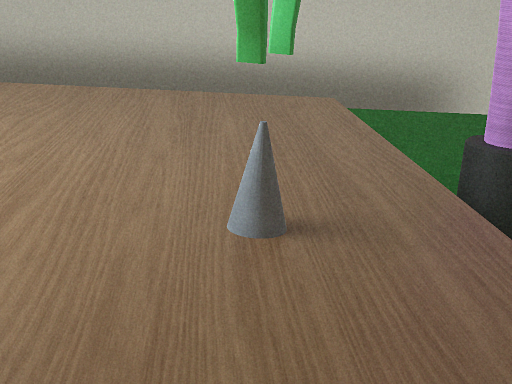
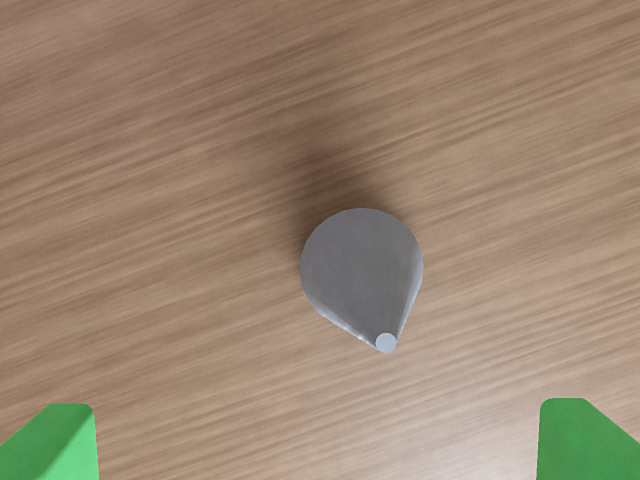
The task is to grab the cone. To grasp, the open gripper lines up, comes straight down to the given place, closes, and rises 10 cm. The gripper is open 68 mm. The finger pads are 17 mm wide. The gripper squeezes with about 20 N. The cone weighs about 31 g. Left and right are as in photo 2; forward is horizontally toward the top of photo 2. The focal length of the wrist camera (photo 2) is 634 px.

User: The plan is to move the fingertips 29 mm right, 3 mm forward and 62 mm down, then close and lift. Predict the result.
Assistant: It's held firmly, and lifts cleanly.
